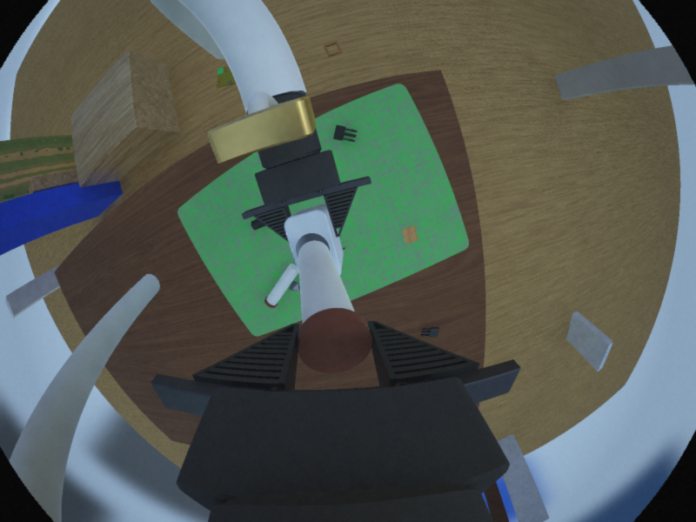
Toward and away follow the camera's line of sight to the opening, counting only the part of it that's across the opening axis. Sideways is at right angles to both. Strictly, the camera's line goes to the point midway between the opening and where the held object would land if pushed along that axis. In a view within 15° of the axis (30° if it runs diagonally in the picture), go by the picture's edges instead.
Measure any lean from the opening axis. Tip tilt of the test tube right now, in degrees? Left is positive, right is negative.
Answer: +13°

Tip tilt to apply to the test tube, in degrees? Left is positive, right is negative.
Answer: -13°

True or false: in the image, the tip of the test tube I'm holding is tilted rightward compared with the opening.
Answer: False

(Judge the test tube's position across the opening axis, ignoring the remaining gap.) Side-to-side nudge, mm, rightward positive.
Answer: -3 mm

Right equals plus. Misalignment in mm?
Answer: 3 mm
